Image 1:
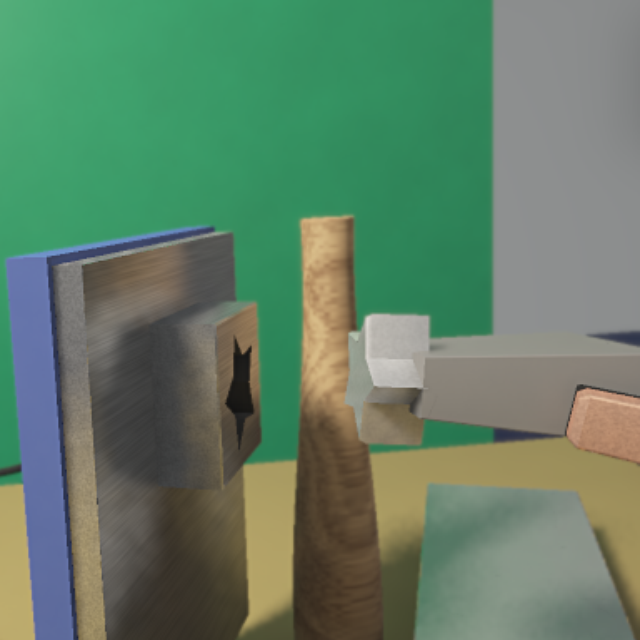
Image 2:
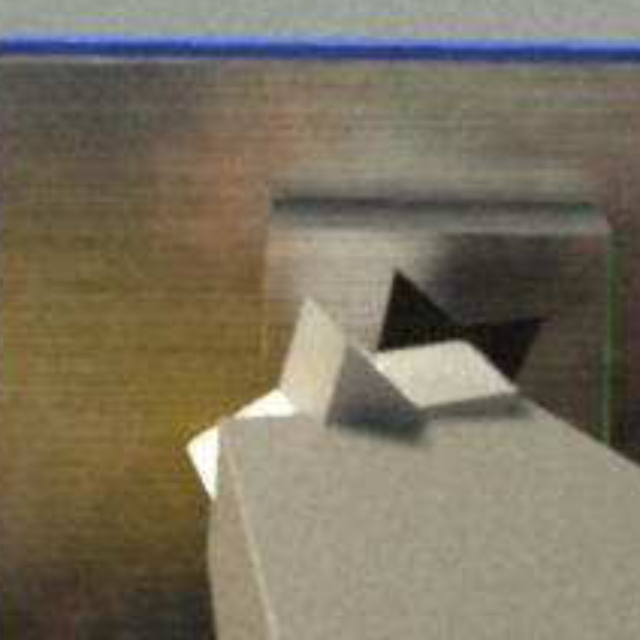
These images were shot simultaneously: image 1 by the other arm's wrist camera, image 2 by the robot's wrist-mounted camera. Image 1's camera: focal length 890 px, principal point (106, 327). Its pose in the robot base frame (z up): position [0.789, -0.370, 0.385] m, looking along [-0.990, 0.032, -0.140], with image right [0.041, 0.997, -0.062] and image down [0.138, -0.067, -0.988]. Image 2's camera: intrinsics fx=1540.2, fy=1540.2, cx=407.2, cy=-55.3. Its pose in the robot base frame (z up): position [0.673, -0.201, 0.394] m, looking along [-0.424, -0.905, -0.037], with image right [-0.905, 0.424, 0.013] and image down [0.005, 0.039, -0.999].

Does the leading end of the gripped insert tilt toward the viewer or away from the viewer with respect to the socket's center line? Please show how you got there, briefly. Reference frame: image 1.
If it were straight, the gripped insert would be seen about 83° from end-on
It's seen about 104° from end-on
Its back end leans 104 - 83 = 21° away from the viewer, so its leading end points toward the viewer
Answer: Toward

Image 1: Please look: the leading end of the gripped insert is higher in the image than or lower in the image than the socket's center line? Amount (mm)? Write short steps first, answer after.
Leading end at (357, 375), socket at (241, 389)
Gap along the axis ≈ 25.0 mm
Pushed straight in, it lands at (229, 373)
Its miss has a component of 15.6 px toward the top of the picture
Scale that way ≈ 4.86 px/mm
Offset = 15.6 / 4.86 = 3.2 mm
Answer: Higher, 3.2 mm

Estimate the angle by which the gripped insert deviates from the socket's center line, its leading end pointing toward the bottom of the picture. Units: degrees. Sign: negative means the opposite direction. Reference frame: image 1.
-1

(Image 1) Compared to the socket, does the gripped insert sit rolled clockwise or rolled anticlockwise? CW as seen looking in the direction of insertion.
Clockwise

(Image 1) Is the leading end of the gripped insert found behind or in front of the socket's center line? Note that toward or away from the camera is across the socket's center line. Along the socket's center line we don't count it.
In front

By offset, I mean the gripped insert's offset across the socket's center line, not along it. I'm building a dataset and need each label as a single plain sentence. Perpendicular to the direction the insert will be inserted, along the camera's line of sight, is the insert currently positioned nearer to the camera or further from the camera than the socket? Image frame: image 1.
It is positioned nearer to the camera.
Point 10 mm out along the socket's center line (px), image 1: (288, 390)
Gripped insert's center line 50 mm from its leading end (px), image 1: (625, 384)
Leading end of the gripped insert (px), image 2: (338, 430)
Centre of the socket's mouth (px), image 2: (435, 394)
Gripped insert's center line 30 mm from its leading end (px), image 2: (479, 625)
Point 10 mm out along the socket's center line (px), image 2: (438, 429)
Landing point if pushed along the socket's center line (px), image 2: (348, 341)
